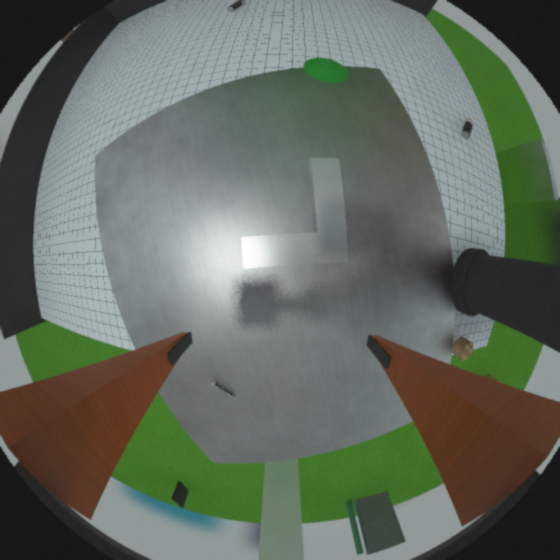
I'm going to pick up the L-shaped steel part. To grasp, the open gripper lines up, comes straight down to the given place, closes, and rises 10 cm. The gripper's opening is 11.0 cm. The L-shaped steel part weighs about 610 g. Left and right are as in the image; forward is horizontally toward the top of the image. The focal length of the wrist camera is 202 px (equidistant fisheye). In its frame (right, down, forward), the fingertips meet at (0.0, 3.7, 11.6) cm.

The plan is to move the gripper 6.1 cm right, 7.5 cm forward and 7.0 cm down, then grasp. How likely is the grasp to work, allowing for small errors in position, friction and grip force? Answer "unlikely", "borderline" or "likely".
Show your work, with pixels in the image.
Open fingertips: (286, 224) and (397, 232)
Their height above the table: 0.8 cm
Way in: clear.
The fingers overlap it by 1.1 cm from their tips.
Width at the pads: 2.6 cm
Once gripped, the pads press on it head-on.
Weight: about 610 g
Center of mass: (309, 225), 1.9 cm horizontally from the middle of where it's gripped
The pads can hold that.
Answer: likely

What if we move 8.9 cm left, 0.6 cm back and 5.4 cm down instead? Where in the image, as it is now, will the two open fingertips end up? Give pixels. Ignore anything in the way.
(138, 312) and (240, 320)

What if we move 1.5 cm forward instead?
(189, 315) and (370, 318)

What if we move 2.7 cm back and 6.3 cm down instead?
(222, 335) and (337, 336)

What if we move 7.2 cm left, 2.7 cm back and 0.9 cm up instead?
(115, 362) and (251, 387)

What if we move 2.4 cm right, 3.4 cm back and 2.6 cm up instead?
(224, 410) and (404, 400)

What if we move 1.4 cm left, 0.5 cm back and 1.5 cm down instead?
(183, 333) and (339, 338)

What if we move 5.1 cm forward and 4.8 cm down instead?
(211, 253) and (348, 255)
